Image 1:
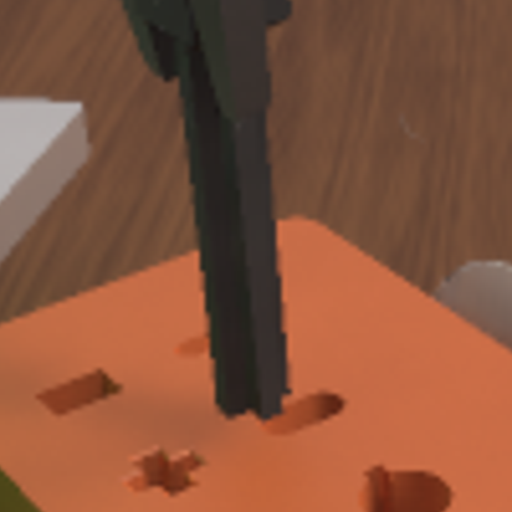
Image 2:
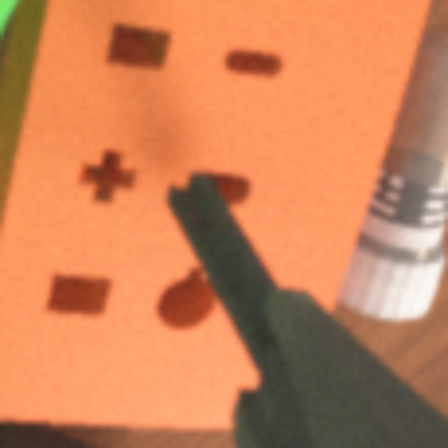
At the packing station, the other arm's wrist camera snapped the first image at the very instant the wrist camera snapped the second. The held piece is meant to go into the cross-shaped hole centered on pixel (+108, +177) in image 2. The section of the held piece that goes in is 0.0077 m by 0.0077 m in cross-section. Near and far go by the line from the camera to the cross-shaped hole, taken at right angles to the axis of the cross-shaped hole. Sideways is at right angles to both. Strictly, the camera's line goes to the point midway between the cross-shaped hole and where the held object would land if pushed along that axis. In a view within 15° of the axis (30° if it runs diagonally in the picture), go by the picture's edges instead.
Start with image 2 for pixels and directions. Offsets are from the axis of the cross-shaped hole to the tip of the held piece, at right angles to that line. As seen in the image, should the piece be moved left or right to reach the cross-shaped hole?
Left
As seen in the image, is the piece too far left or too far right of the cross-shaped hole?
Too far right
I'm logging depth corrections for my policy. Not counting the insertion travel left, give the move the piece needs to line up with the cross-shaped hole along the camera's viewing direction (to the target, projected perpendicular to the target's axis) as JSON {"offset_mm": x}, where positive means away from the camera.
{"offset_mm": -7.3}
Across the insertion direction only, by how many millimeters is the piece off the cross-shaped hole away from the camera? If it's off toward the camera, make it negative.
+7.3 mm
